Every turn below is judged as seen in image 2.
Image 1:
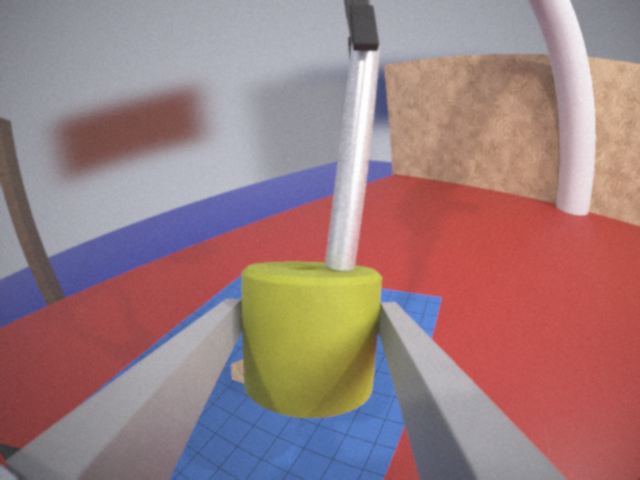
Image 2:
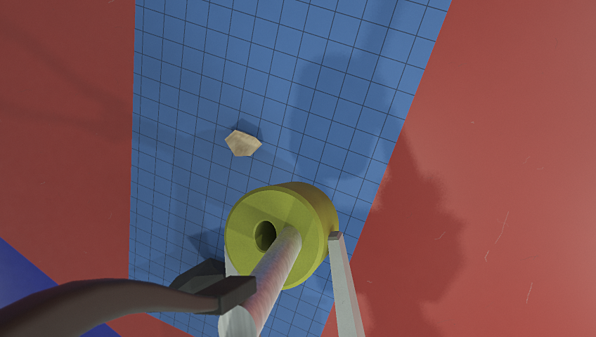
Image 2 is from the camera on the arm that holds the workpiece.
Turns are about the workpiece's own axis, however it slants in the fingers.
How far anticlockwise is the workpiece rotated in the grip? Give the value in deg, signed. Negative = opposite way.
0
